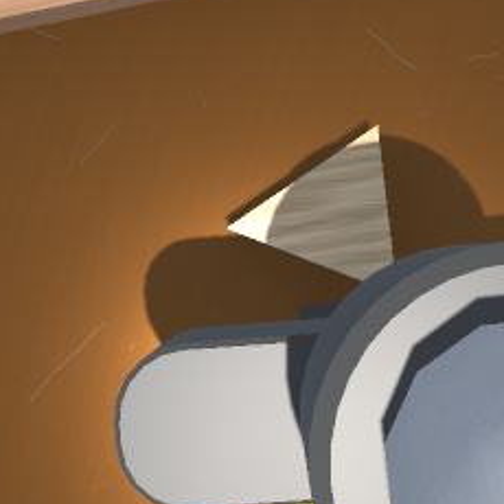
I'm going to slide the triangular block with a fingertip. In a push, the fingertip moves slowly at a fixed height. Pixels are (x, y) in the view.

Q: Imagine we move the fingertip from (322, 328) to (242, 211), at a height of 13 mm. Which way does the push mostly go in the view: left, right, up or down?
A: up

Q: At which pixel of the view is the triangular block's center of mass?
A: (331, 217)

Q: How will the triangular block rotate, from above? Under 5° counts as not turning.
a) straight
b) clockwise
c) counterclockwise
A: b
